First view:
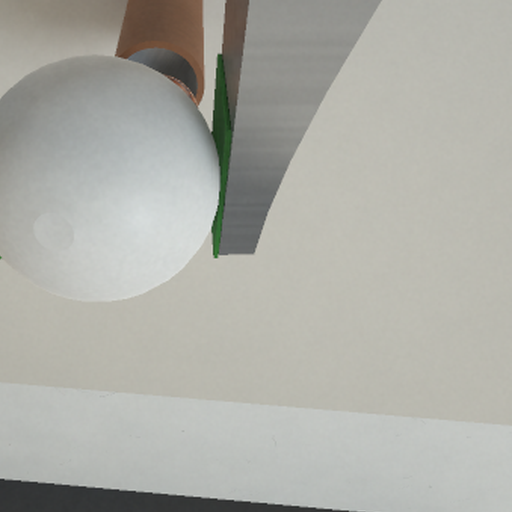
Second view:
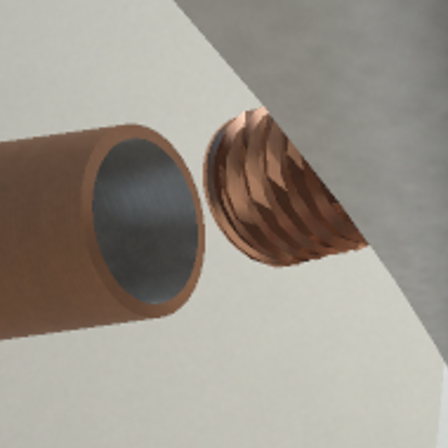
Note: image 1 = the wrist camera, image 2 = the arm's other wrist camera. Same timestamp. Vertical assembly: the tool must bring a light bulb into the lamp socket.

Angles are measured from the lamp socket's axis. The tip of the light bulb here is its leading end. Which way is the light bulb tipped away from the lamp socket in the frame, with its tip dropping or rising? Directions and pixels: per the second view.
dropping
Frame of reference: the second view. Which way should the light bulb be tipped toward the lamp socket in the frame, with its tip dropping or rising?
rising
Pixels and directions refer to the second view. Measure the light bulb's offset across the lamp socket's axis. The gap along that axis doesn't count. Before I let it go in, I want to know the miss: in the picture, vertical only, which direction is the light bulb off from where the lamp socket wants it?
Up
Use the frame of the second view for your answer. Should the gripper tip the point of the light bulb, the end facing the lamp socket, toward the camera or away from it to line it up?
Toward the camera
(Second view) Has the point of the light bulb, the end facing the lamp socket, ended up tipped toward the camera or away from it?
Away from it
